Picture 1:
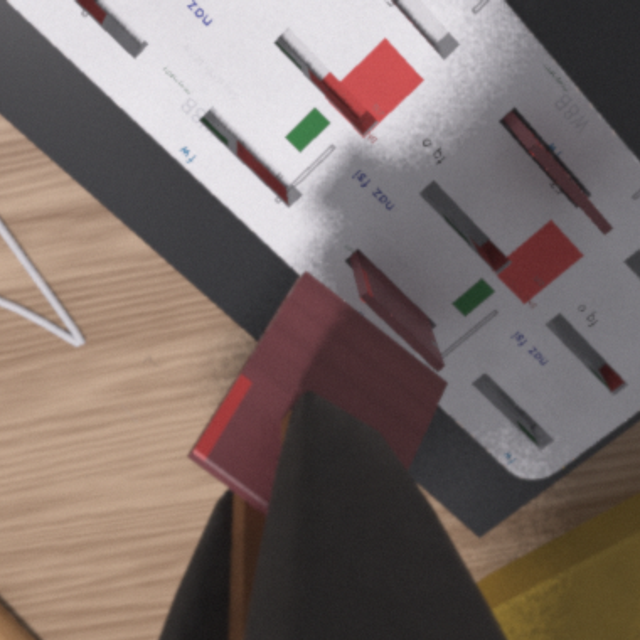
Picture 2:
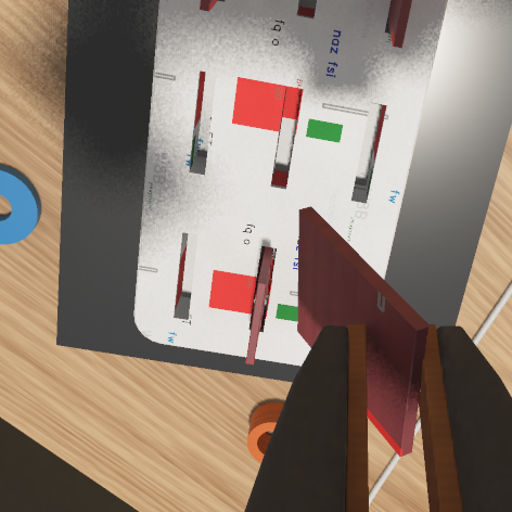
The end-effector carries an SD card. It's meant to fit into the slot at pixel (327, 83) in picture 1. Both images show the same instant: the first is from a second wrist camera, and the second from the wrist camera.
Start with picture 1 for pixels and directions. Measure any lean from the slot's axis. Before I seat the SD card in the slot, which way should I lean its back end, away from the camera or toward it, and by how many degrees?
Toward the camera, by 12 degrees.

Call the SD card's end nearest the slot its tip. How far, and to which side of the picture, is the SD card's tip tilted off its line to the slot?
31° to the right

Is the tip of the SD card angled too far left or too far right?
Too far right

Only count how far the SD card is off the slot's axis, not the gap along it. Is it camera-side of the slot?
No.

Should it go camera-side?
Yes.

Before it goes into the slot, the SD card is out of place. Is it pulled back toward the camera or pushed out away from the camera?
Pushed out

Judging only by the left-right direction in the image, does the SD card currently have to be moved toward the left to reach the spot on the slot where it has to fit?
No

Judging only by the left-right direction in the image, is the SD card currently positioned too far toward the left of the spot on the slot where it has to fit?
Yes

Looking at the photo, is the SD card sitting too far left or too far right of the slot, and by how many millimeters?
Too far left, 3 mm

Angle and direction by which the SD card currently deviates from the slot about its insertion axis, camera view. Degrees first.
11° counterclockwise

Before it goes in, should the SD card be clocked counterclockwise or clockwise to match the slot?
clockwise

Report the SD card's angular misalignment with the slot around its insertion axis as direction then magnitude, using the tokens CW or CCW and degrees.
CCW 11
